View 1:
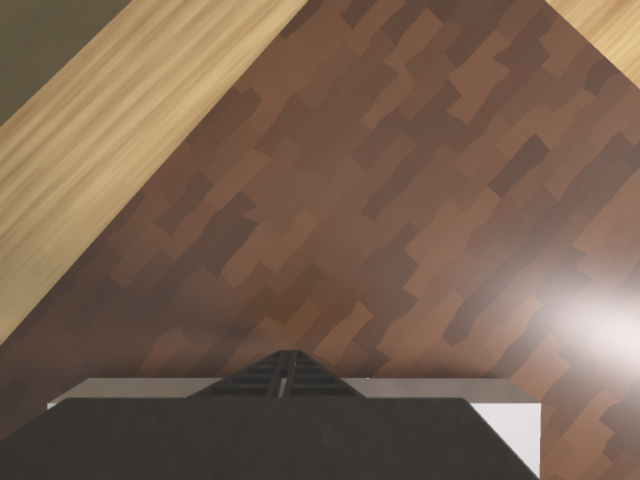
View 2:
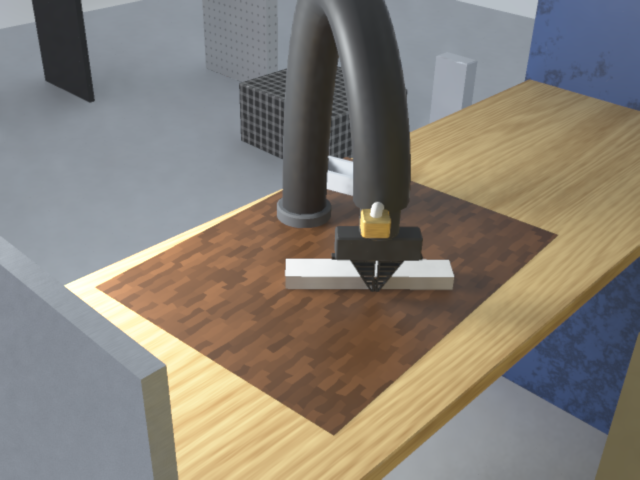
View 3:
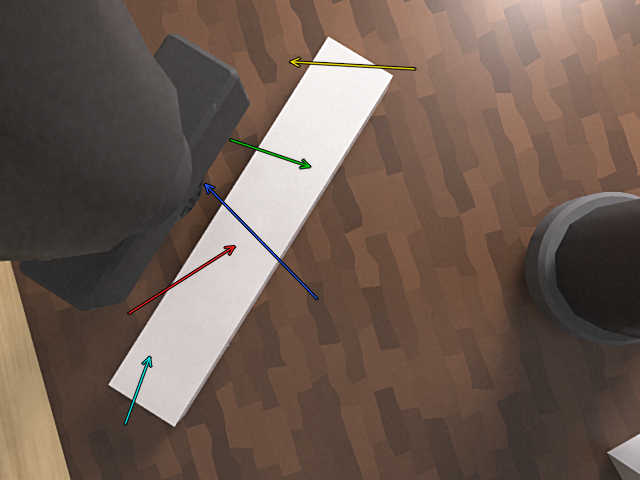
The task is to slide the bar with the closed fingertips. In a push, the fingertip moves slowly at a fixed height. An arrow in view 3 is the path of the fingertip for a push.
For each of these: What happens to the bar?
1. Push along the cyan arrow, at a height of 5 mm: It slides along with almost no turn.
